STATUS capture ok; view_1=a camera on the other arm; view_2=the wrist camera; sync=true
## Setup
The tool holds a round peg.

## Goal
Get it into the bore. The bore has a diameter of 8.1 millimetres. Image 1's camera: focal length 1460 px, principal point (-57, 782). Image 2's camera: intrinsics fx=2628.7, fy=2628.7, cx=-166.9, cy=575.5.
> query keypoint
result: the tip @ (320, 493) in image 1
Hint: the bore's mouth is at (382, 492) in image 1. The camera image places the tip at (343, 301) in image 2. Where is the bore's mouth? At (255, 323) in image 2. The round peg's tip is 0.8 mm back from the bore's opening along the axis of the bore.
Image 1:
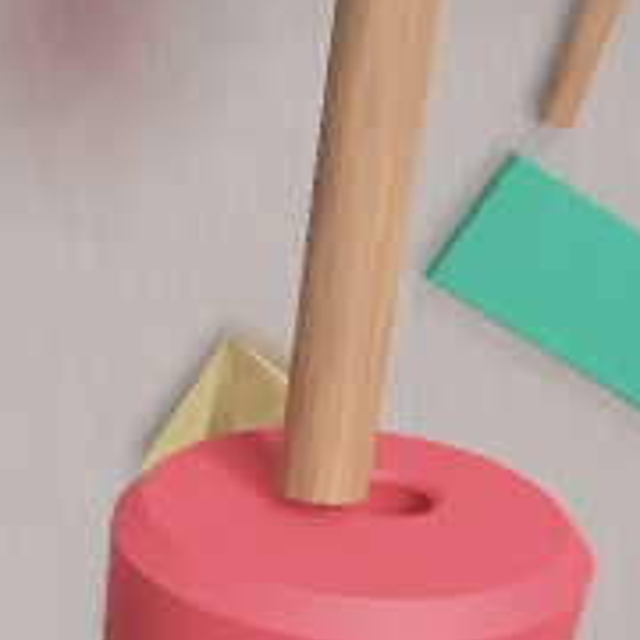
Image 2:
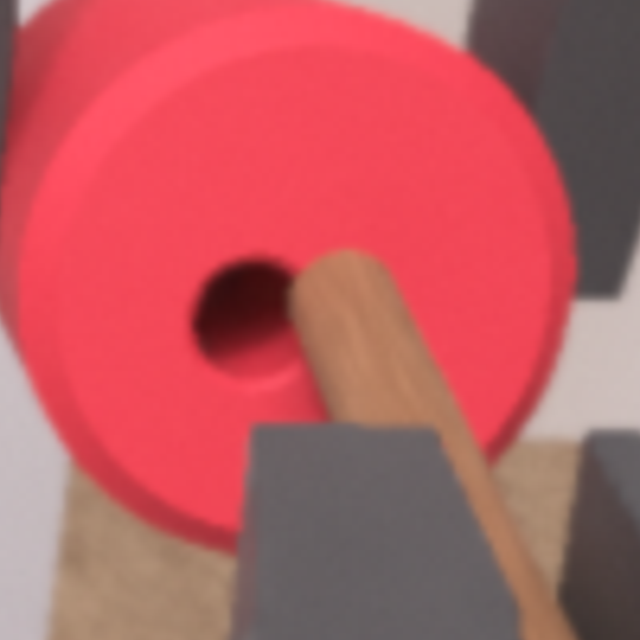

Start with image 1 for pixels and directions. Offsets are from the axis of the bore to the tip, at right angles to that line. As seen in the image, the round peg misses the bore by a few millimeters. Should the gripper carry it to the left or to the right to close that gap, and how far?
To the right, 5 mm

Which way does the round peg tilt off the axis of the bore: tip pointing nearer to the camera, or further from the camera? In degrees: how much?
Nearer, 11 degrees

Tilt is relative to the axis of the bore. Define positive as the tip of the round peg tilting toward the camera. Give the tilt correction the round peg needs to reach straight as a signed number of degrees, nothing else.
-11

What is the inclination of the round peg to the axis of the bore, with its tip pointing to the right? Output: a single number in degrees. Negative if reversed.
+1

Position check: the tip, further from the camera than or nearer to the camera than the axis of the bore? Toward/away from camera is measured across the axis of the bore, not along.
Nearer

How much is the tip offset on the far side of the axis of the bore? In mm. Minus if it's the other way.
-3
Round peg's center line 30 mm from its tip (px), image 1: (378, 70)
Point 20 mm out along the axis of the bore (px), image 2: (316, 387)
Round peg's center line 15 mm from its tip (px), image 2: (382, 389)
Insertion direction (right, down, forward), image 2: [-0.03, -0.28, 0.96]
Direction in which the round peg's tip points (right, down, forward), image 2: [0.01, -0.45, 0.89]
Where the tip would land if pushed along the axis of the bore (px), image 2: (341, 299)
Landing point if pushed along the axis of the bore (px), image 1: (318, 502)

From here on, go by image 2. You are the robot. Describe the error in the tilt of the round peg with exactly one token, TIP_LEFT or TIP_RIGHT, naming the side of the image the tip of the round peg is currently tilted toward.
TIP_RIGHT

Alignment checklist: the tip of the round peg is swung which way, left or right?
right
